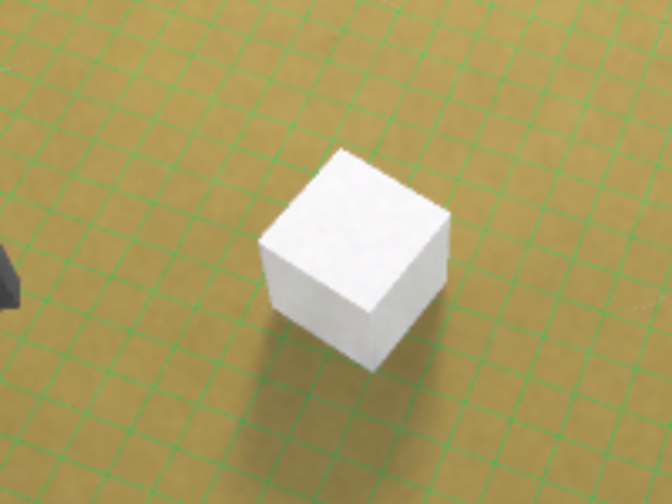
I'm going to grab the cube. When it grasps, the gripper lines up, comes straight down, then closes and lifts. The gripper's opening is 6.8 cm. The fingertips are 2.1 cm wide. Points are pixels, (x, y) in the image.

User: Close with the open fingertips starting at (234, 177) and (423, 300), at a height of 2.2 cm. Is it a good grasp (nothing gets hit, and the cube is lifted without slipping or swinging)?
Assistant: Yes
